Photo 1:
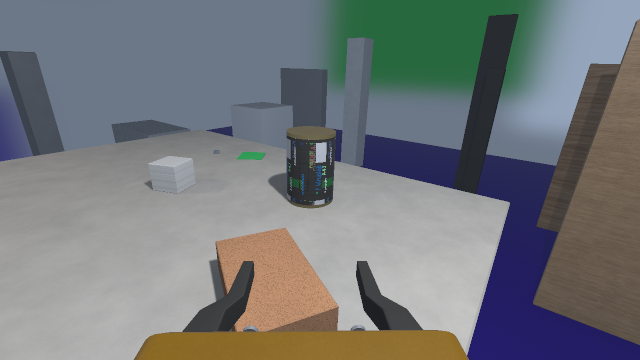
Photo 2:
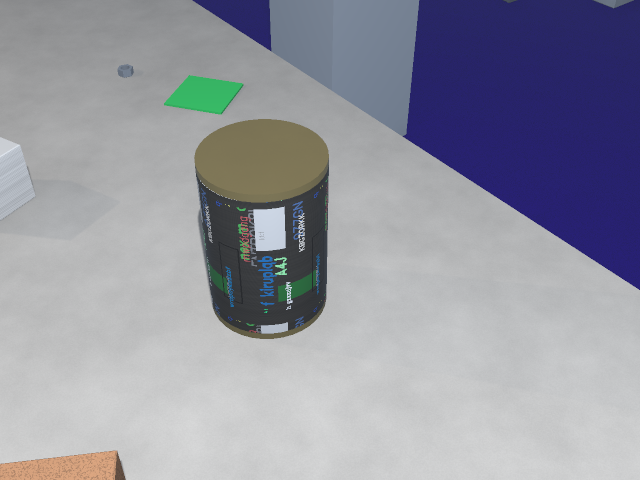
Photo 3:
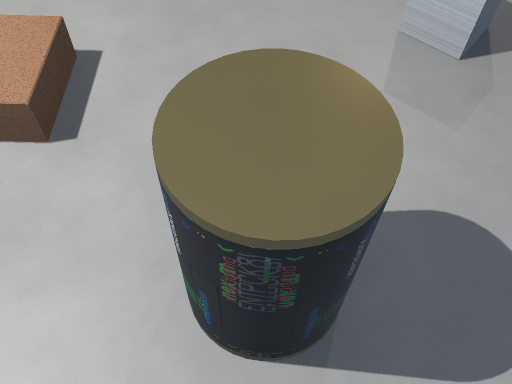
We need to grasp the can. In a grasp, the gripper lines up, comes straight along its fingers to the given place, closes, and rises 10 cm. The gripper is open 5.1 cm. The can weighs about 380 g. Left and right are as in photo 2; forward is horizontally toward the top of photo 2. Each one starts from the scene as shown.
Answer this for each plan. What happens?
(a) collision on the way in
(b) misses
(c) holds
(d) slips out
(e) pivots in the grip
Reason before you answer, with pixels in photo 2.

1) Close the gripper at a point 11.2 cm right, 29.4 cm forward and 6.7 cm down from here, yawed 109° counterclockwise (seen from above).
Open fingertips: (310, 234) and (316, 290)
Their height above the table: 3.8 cm
Way in: a finger hits the can at (317, 238).
Answer: a

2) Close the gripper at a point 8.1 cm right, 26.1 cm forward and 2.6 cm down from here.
Open fingertips: (209, 238) and (300, 254)
Their height above the table: 7.8 cm
Way in: clear.
Between the pads: nothing. They close 0.3 cm short of it.
Answer: b
